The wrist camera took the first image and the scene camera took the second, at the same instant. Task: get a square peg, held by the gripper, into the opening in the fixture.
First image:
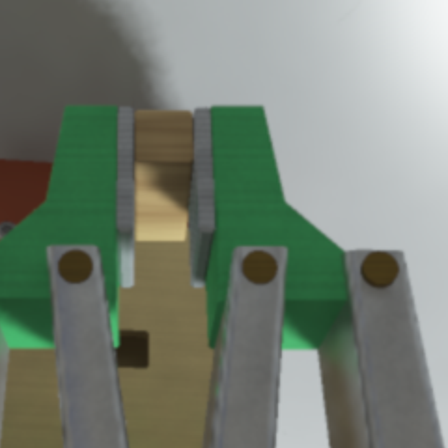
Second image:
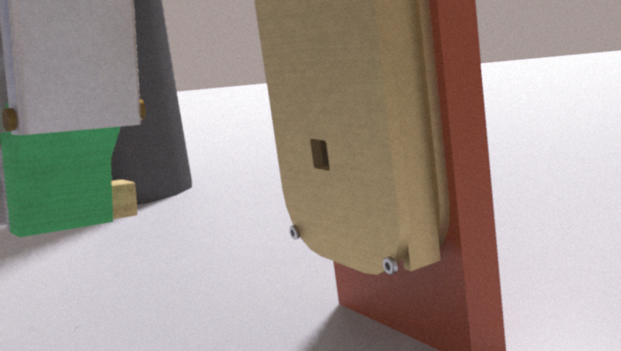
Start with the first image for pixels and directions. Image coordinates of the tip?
(159, 218)

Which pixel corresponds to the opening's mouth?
(128, 348)

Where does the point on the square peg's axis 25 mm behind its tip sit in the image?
(163, 145)

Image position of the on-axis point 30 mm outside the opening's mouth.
(142, 286)

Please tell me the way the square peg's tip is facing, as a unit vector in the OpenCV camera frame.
[0.02, 0.47, 0.88]

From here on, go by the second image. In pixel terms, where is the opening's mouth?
(319, 154)

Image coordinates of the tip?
(129, 197)

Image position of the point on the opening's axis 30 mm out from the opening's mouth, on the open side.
(227, 177)

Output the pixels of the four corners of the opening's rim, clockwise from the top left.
(309, 138), (326, 140), (330, 171), (313, 168)

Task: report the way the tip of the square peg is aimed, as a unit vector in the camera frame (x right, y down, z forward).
[0.80, -0.12, 0.59]

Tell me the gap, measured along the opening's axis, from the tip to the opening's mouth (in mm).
57.4 mm

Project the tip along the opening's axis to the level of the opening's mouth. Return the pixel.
(319, 150)

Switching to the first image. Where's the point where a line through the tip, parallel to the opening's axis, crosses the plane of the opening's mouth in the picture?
(128, 353)

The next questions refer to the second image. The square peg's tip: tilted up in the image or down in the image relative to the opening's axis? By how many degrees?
Down, 5°

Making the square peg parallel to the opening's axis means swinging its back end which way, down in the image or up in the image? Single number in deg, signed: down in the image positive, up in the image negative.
5

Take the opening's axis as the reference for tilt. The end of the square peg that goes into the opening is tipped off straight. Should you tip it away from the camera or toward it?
toward

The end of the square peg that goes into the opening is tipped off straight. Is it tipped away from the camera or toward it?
away

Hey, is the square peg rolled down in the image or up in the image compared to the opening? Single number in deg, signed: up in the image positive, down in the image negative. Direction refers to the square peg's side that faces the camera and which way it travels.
1

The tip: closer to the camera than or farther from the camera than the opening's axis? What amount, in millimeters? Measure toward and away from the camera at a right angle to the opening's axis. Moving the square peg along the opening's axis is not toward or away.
Closer, 0.2 mm

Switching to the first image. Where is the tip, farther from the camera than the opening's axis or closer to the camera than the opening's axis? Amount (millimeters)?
Closer, 1.1 mm

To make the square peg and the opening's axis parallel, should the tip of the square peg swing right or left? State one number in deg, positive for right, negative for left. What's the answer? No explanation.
-4

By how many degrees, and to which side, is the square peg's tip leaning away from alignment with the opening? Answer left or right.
4 degrees, right
